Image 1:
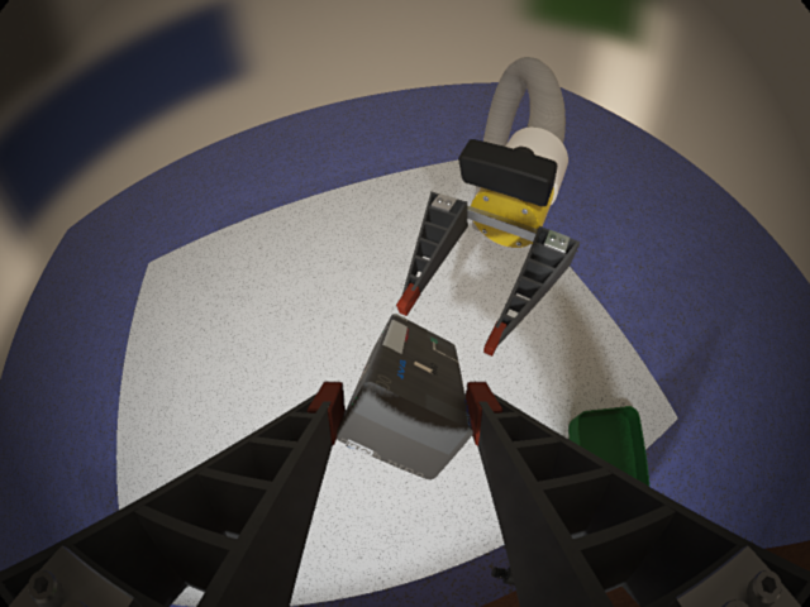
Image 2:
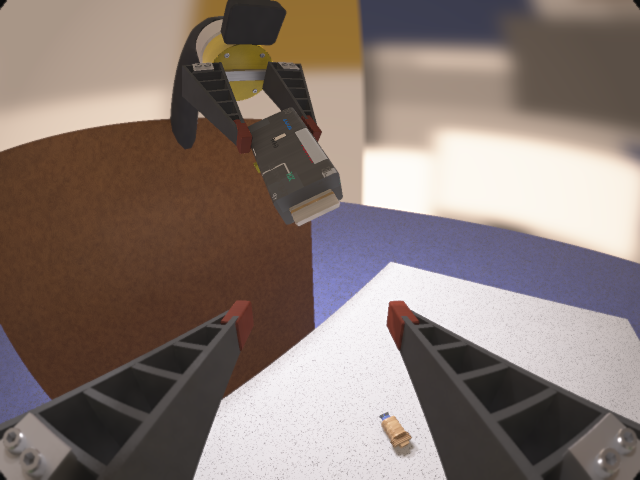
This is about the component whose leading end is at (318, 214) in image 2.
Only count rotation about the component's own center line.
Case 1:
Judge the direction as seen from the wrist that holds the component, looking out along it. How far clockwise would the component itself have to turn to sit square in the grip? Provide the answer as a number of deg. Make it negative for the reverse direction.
-28

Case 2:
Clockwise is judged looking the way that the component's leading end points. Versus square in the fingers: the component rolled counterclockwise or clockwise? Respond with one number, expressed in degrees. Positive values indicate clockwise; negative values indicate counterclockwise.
28

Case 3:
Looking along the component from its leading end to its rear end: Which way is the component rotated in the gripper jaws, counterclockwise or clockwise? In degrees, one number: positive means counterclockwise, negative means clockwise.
28
